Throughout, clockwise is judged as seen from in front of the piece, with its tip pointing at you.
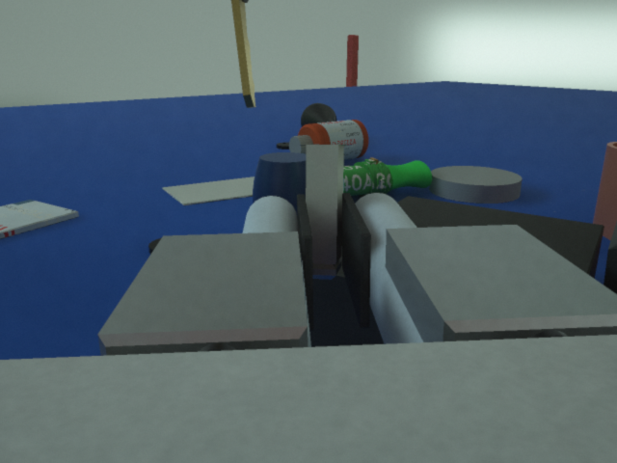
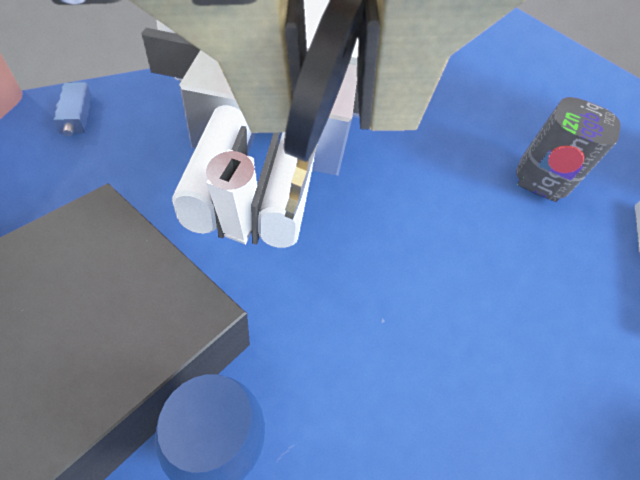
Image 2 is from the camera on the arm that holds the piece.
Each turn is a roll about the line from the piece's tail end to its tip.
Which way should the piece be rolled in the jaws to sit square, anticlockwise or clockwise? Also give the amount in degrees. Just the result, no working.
19° clockwise
